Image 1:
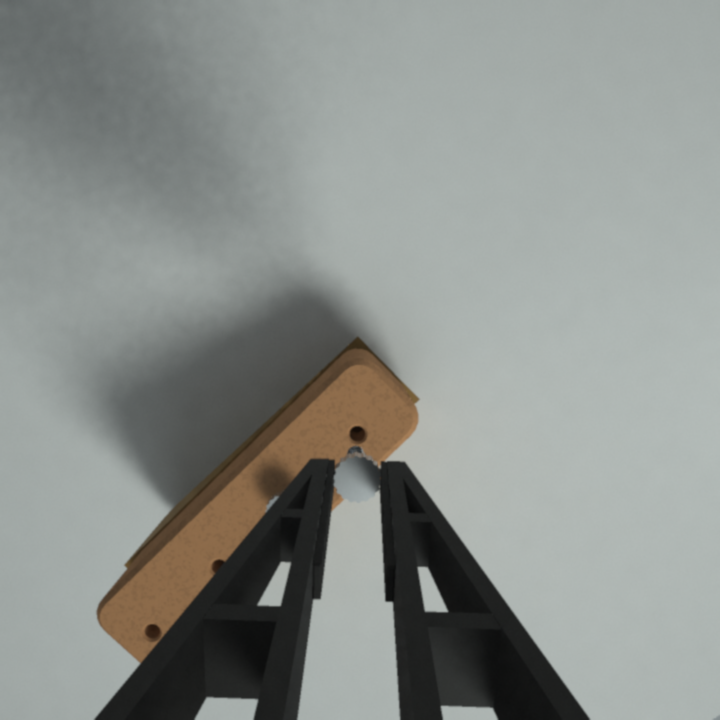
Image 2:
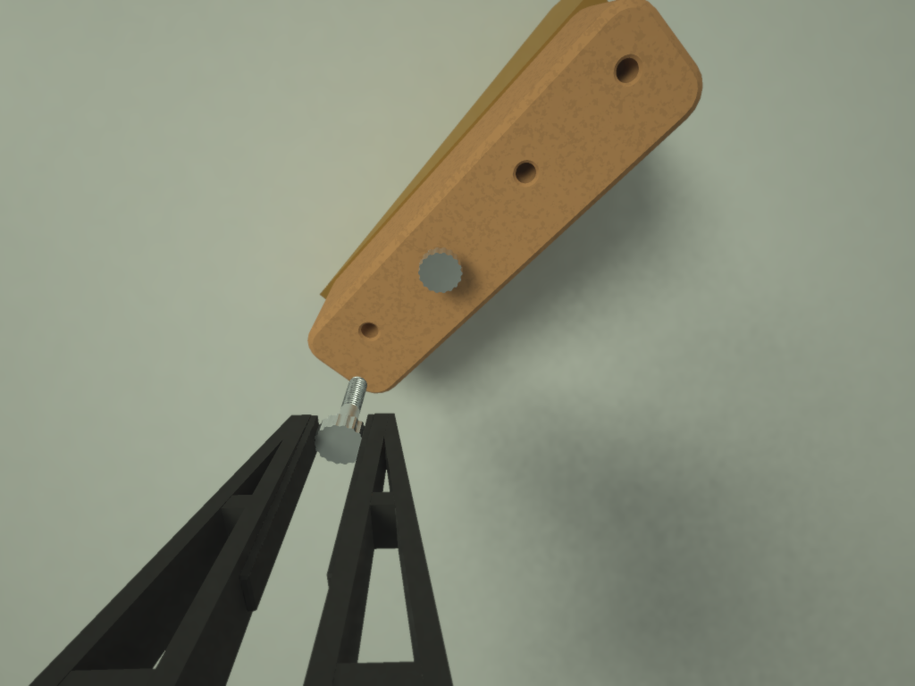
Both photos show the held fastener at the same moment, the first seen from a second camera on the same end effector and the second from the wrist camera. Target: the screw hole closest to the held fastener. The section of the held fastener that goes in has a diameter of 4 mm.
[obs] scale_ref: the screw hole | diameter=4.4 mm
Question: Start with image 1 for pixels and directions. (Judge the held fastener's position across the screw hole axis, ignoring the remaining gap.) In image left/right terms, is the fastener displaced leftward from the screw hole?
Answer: Yes

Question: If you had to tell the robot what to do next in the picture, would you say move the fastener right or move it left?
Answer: I'd say move it right.
